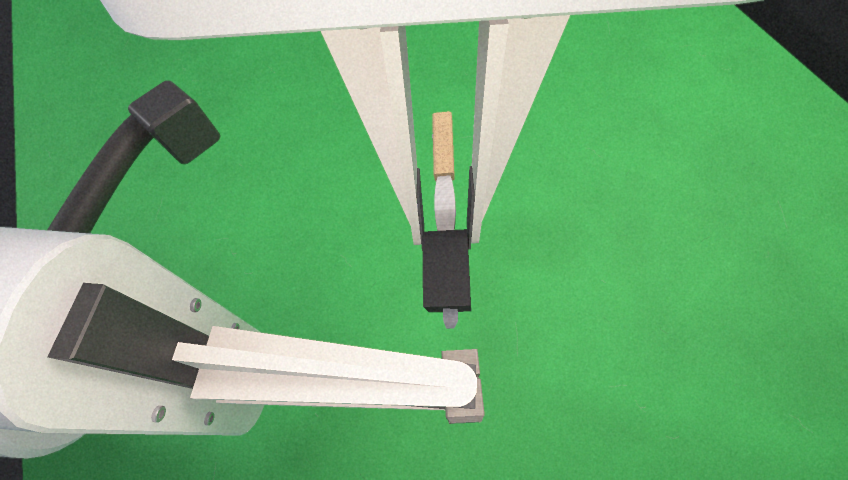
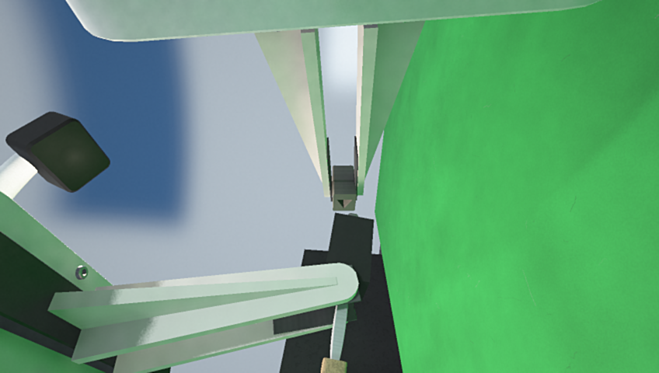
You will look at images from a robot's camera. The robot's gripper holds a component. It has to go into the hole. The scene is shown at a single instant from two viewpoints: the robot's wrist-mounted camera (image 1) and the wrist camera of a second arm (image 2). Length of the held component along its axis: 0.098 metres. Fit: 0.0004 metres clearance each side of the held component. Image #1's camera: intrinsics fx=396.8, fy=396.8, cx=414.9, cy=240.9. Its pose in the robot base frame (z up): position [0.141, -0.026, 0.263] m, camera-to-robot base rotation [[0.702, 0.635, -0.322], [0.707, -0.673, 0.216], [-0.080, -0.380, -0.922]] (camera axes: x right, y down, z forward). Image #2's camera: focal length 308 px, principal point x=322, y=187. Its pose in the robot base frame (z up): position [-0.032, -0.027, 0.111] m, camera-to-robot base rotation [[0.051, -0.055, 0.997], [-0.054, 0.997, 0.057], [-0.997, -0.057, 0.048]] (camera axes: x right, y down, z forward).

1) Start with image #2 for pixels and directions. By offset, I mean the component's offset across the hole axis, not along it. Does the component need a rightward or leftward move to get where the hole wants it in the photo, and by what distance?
Leftward, 4 mm
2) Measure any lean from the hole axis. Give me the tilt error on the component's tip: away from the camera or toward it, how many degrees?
Toward the camera, 2°
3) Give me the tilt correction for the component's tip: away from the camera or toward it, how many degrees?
Away from the camera, 2°
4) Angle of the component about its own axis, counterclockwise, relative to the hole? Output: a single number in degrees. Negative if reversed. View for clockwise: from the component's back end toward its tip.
-5
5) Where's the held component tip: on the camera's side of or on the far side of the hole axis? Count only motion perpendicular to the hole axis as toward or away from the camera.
camera's side
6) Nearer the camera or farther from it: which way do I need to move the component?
Farther from it.
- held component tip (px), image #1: x=448, y=328
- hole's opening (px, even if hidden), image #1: x=459, y=353
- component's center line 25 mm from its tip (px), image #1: x=447, y=267
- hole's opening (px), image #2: x=344, y=202
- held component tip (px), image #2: x=353, y=214
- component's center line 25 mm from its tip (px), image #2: x=347, y=259
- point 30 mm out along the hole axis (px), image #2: x=347, y=251
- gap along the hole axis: 11 mm
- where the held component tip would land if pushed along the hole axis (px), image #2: x=351, y=198
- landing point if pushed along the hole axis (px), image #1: x=451, y=355
